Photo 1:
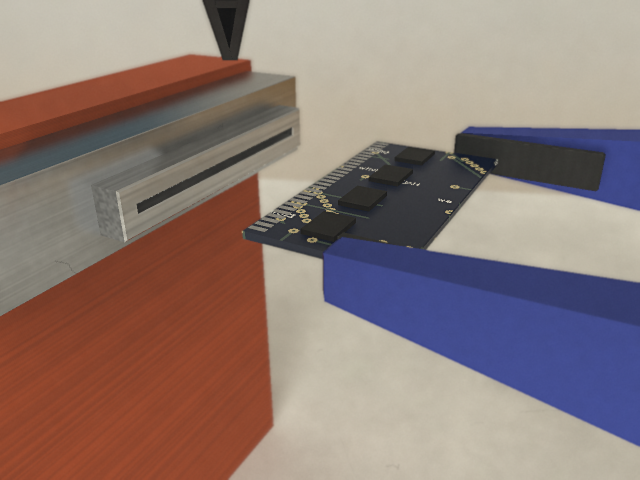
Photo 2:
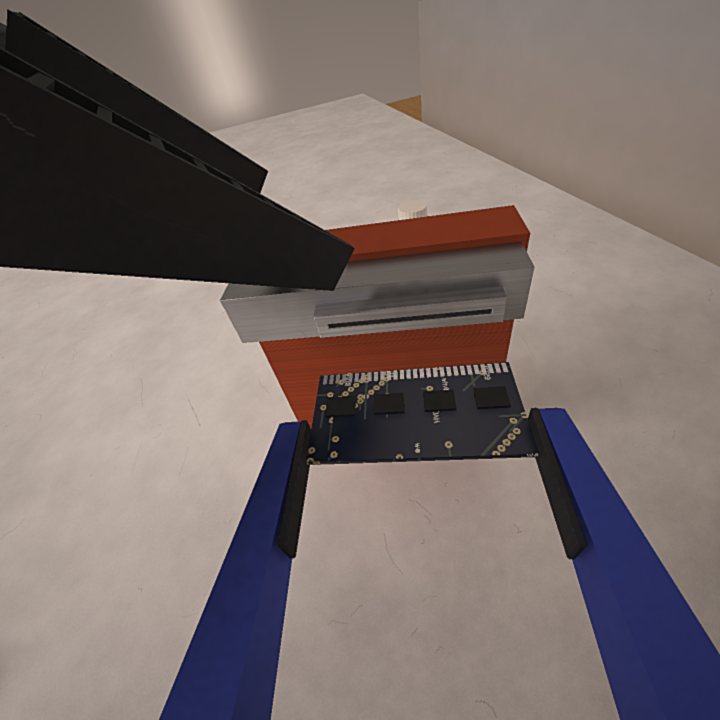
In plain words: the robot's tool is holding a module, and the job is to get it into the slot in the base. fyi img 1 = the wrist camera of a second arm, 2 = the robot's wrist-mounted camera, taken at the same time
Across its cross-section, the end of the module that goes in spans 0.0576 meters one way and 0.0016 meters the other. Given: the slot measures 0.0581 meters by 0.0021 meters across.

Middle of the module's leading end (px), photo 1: (320, 181)
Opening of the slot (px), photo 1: (228, 164)
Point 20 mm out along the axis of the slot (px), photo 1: (301, 178)
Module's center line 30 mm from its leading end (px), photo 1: (456, 207)
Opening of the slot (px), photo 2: (407, 319)
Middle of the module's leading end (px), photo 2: (411, 370)
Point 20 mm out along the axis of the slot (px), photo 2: (410, 359)
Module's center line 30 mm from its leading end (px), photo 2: (417, 458)
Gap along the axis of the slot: 0.025 m
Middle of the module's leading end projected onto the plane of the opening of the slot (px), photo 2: (407, 319)
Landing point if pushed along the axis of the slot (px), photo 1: (227, 163)

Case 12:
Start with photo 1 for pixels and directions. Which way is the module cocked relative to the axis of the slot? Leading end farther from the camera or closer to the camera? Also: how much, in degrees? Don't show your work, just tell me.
0 deg
